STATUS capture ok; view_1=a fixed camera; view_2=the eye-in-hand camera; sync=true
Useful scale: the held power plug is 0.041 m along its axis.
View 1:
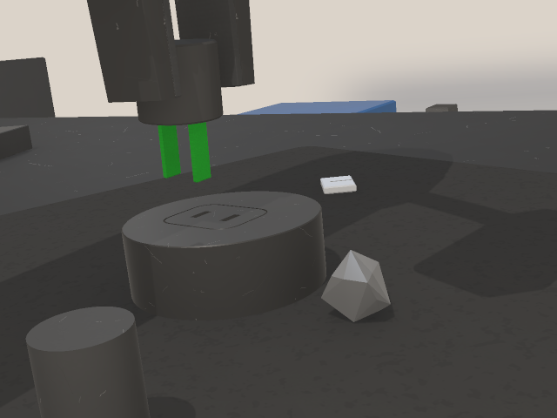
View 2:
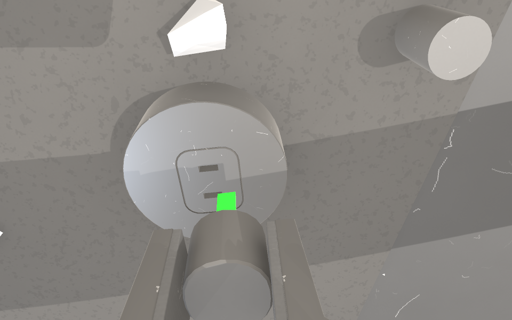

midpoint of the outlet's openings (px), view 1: [215, 216]
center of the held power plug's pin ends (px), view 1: [187, 178]
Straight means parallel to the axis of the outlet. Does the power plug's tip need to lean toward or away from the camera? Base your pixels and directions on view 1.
It needs to lean toward the camera.
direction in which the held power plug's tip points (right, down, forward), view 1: [0.06, 0.95, 0.30]
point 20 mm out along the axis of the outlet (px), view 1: [207, 154]
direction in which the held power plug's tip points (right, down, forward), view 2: [-0.06, -0.45, 0.89]
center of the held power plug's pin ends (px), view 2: [229, 208]
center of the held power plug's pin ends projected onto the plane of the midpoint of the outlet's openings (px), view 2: [229, 186]
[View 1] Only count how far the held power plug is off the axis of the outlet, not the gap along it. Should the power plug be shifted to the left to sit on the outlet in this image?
No
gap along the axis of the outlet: 14 mm
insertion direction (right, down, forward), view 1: [0.09, 0.96, 0.25]
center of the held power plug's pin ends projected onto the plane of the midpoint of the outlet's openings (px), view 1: [192, 221]
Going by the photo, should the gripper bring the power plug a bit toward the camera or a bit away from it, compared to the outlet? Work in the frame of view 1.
A bit away from the camera, 3 mm.
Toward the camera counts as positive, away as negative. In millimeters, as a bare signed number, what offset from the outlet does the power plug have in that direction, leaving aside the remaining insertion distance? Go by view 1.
3
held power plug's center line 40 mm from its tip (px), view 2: [228, 295]
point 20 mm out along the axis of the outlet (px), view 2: [207, 214]
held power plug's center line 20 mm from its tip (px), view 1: [180, 114]
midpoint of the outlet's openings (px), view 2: [210, 182]
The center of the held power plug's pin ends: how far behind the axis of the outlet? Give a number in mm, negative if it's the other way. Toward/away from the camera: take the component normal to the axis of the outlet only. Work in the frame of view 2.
2
